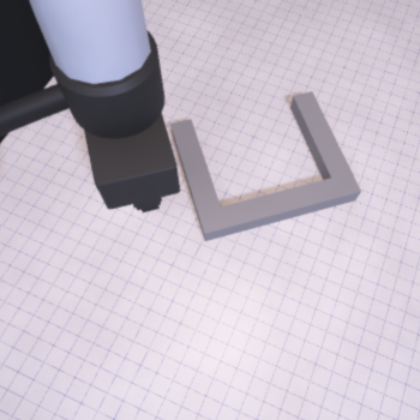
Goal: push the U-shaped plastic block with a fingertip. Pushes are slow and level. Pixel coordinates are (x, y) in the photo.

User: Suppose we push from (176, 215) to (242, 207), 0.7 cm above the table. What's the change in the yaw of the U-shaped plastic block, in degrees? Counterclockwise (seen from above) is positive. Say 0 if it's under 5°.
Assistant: 8
